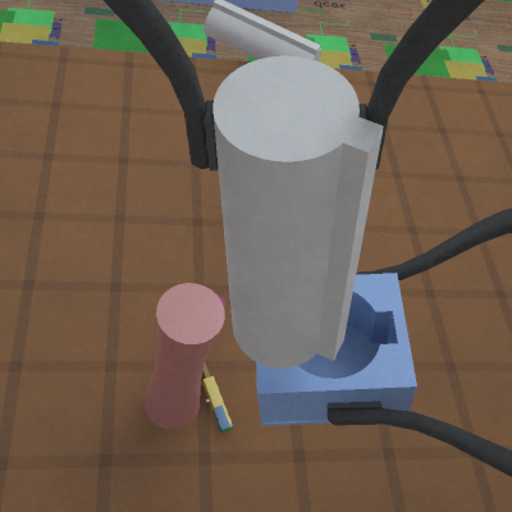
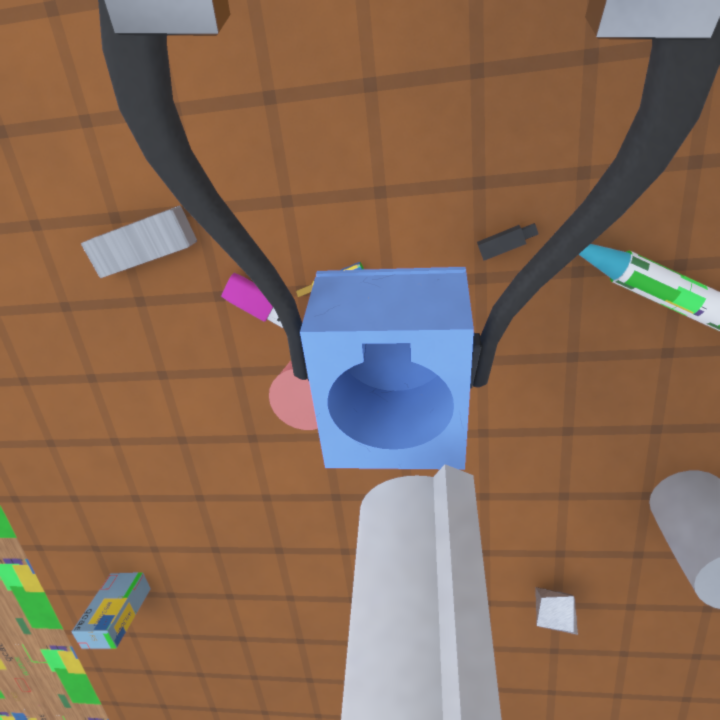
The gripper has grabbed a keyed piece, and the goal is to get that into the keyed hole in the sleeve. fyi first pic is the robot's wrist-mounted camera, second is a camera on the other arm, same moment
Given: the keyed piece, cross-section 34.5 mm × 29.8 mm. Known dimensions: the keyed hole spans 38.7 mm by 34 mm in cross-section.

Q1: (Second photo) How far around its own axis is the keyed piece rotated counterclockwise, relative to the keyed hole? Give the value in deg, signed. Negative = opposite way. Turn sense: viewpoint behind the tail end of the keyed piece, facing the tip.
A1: -29.9
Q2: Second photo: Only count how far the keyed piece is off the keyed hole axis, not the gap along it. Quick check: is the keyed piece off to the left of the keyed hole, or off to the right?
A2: It's off to the right.
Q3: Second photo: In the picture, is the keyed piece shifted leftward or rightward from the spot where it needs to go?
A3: It's shifted rightward.
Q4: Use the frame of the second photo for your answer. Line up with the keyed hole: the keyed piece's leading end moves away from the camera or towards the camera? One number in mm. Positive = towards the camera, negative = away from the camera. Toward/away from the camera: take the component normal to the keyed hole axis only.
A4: 16.4
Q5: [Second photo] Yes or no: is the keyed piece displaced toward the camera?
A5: No
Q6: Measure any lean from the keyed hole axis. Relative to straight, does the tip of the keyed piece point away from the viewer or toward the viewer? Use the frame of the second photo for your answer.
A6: away
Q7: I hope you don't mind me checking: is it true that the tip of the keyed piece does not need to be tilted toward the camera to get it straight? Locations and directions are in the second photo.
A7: No
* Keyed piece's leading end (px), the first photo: (280, 322)
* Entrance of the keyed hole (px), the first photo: (330, 330)
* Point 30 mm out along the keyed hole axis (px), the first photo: (333, 285)
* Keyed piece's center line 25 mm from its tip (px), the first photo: (281, 281)
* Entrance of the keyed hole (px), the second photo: (390, 407)
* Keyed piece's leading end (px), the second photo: (418, 514)
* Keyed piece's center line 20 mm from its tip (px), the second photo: (419, 587)
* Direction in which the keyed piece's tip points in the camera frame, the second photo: [0.08, -0.60, 0.79]
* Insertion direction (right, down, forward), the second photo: [0.08, -0.64, 0.77]
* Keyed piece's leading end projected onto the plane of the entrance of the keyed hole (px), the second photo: (418, 449)
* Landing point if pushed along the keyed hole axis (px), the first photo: (282, 352)
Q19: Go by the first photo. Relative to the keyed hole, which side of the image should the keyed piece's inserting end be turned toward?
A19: Right
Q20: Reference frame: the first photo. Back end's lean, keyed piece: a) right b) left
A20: a
